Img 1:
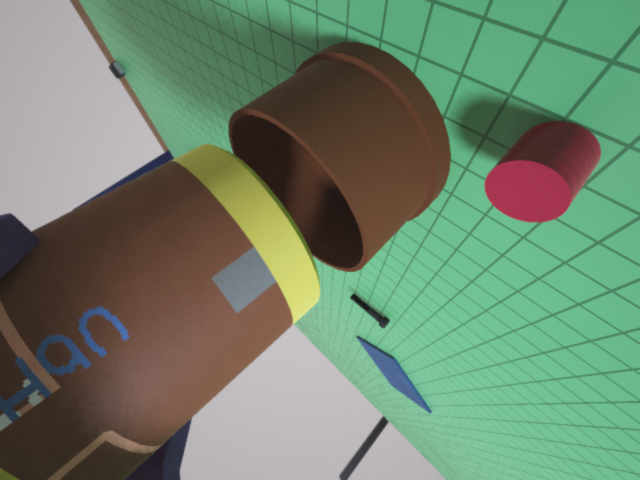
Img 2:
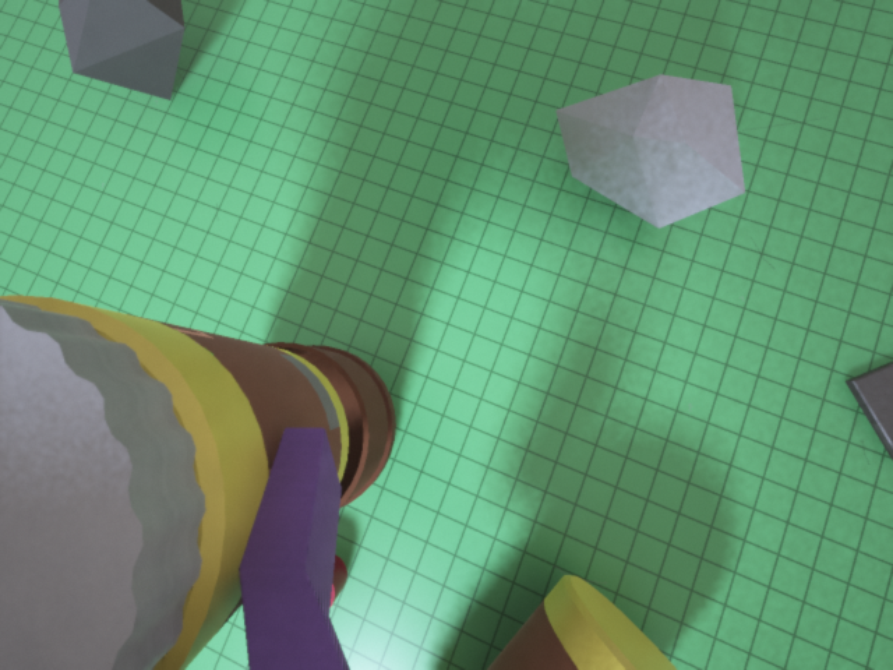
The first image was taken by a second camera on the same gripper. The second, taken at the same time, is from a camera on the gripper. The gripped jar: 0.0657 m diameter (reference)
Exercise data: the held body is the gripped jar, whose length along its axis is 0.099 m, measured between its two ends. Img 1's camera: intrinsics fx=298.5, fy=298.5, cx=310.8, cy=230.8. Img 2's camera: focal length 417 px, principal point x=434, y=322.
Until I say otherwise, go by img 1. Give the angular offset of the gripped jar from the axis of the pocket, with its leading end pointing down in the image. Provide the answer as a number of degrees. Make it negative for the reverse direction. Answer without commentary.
4
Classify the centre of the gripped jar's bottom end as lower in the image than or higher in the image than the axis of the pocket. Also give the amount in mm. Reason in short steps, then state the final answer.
Leading end at x=258, y=228, pocket at x=292, y=200
Gap along the axis ≈ 16.5 mm
Pushed straight in, it lands at x=292, y=200
Its miss has a component of 0.2 px down in the image
Scale that way ≈ 2.69 px/mm
Offset = 0.2 / 2.69 = 0.1 mm
So: Lower, 0.1 mm
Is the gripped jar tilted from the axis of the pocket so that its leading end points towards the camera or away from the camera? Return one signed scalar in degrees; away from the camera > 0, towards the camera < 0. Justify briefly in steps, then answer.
If it were straight, the gripped jar would be seen about 77° from end-on
It's seen about 74° from end-on
Its back end leans 77 - 74 = 3° towards the camera, so its leading end points away from the camera
So: 3
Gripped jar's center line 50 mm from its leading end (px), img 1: x=120, y=325
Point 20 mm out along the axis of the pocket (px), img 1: x=251, y=234
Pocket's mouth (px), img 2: x=275, y=436
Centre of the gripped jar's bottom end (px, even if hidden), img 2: x=252, y=443
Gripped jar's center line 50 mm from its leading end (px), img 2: x=154, y=475
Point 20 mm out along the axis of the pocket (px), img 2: x=247, y=444
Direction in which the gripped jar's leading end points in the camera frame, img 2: [0.00, 0.14, 0.99]
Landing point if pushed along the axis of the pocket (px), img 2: x=275, y=436
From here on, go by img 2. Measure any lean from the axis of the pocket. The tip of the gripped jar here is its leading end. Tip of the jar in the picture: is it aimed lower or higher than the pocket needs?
higher
